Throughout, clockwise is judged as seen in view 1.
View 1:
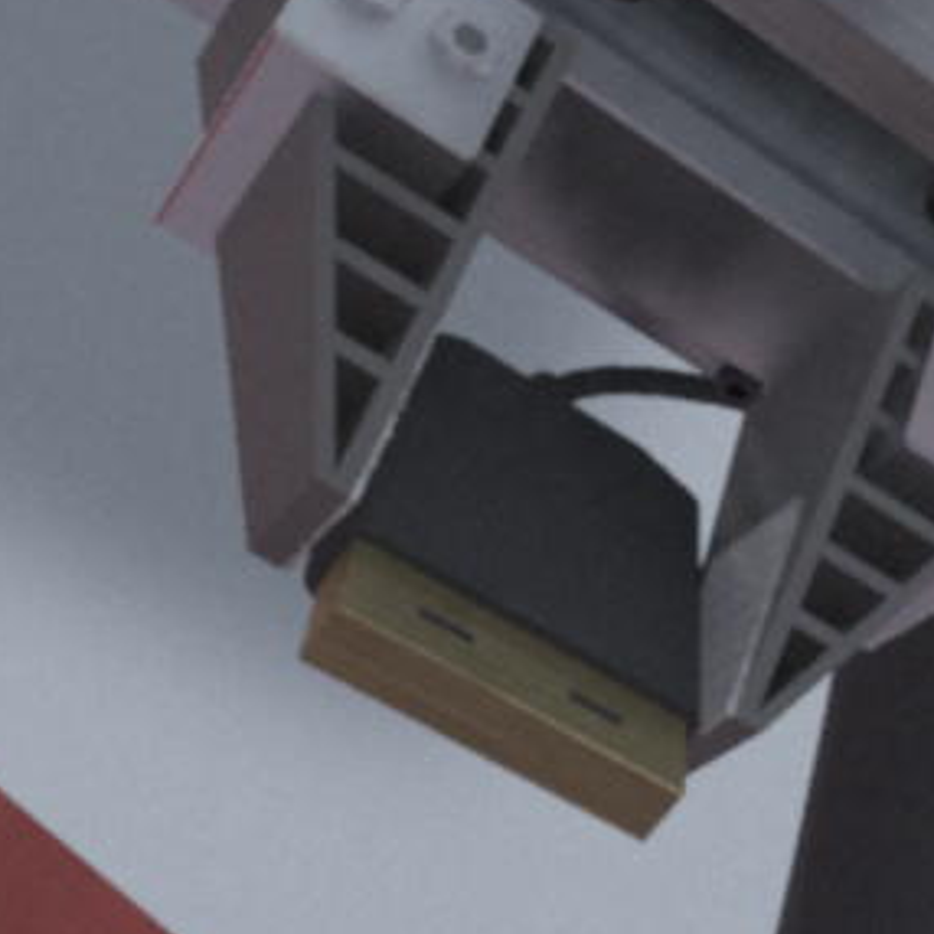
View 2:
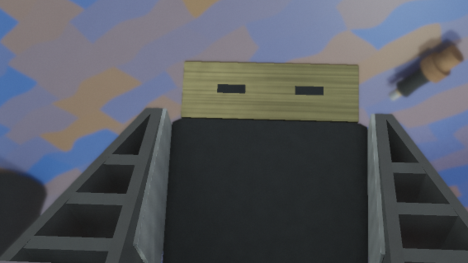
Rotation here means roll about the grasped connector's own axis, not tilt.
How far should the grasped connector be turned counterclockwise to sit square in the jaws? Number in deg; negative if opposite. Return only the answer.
0
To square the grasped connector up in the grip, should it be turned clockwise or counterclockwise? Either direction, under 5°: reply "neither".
neither
